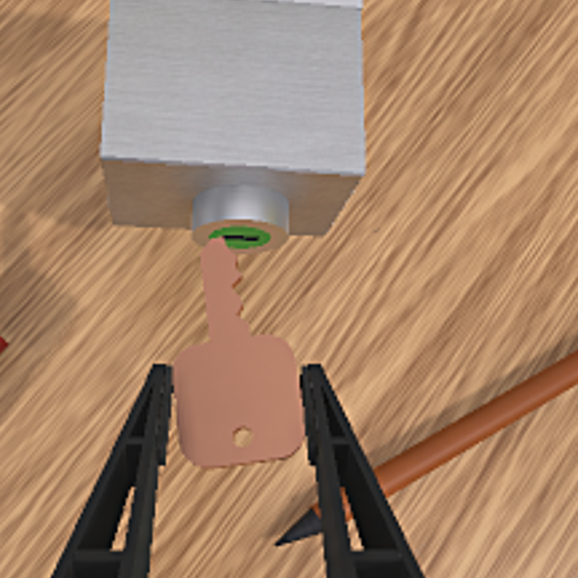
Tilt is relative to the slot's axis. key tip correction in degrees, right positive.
8

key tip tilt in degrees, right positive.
-8

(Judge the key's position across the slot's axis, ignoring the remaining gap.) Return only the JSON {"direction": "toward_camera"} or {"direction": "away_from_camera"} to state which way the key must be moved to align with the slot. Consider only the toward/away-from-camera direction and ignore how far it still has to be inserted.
{"direction": "away_from_camera"}

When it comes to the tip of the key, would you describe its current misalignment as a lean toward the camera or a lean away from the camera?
Away

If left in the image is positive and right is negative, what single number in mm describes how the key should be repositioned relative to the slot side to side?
-4.9 mm

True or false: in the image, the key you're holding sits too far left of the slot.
True

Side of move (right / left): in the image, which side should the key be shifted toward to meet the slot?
Right
